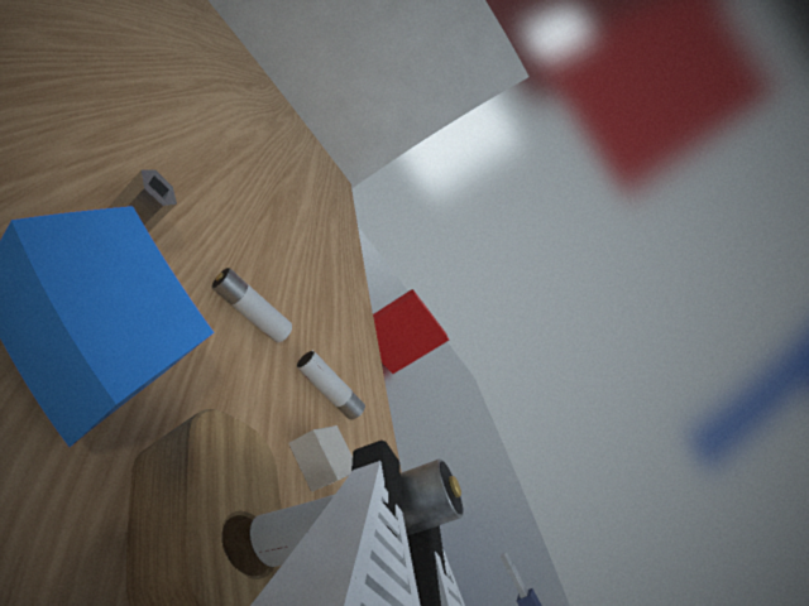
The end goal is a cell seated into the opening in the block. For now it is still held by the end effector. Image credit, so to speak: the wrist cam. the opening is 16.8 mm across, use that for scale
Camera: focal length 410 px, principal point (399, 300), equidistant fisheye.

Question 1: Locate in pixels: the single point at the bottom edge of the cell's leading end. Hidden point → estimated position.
(276, 565)

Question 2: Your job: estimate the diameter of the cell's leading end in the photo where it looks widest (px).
54

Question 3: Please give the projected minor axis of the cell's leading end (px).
32

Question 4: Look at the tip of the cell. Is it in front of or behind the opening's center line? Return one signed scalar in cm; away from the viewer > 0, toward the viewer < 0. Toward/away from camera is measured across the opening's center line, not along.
0.4

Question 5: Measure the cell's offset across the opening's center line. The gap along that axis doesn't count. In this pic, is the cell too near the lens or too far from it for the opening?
Too far

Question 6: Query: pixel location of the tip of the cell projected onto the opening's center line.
(255, 542)

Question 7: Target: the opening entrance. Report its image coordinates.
(249, 544)

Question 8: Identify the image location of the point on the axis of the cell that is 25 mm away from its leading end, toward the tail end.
(351, 520)

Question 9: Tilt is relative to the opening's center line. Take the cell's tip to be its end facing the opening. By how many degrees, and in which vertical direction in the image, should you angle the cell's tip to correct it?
6.4° down

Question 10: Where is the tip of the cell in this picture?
(267, 540)

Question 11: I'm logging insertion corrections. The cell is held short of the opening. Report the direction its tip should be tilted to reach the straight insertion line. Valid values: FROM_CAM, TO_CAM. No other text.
FROM_CAM

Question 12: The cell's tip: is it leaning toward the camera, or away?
toward
